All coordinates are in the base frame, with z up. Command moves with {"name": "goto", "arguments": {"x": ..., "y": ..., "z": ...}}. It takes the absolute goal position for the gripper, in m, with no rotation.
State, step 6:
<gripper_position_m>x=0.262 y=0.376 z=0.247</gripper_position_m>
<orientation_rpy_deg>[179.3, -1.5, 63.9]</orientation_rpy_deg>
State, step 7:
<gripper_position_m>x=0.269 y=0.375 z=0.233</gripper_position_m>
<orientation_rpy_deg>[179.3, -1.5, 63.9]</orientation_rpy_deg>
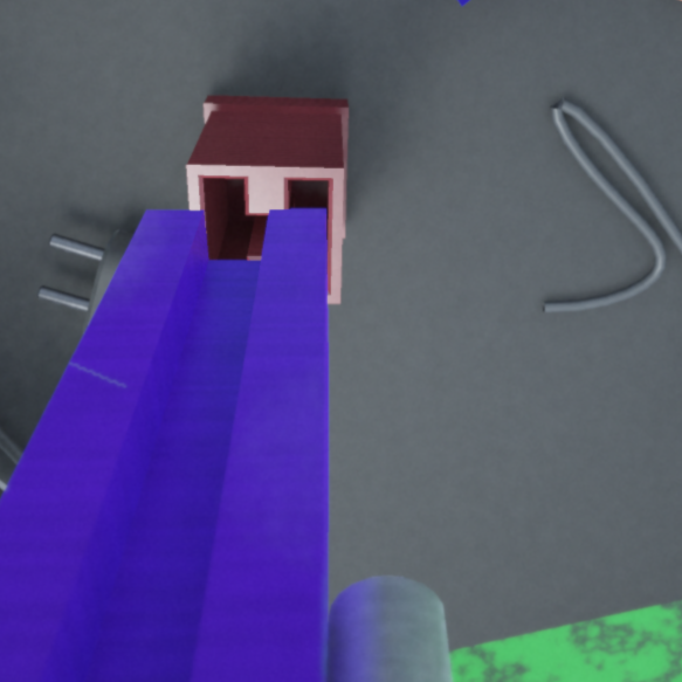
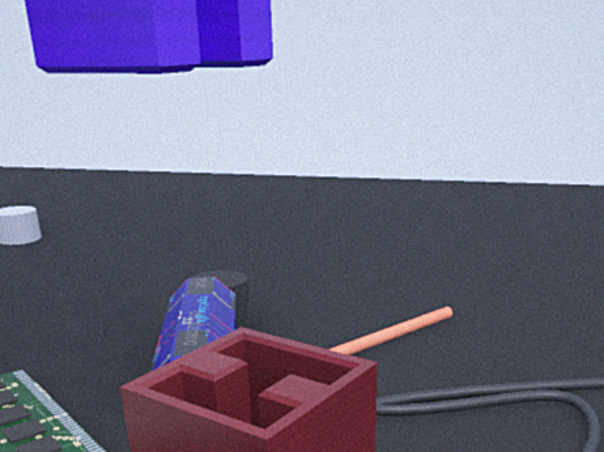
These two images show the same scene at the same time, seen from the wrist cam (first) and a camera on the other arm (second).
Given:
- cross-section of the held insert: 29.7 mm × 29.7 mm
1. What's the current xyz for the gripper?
x=0.269 y=0.375 z=0.233
